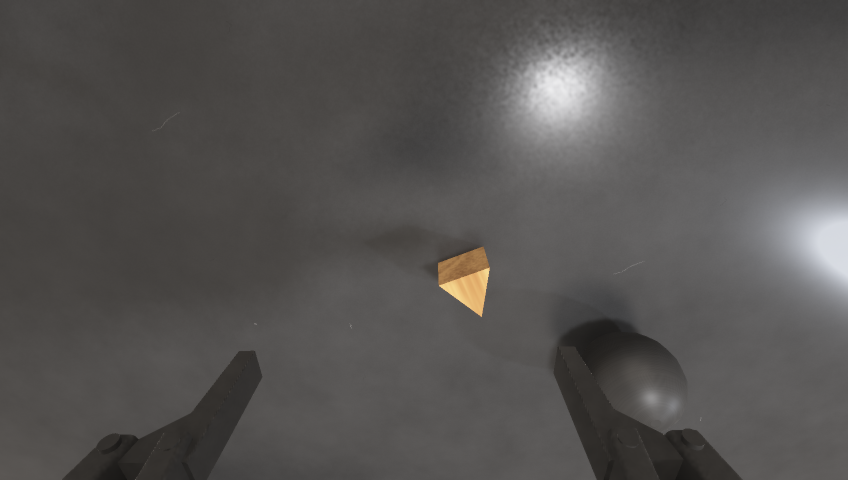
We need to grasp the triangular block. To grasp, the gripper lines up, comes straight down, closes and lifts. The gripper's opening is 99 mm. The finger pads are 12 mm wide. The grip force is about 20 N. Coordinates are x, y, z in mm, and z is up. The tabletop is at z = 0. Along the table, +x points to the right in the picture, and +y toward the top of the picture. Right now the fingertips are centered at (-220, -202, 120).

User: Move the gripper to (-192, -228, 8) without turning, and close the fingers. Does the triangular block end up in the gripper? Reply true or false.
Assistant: true
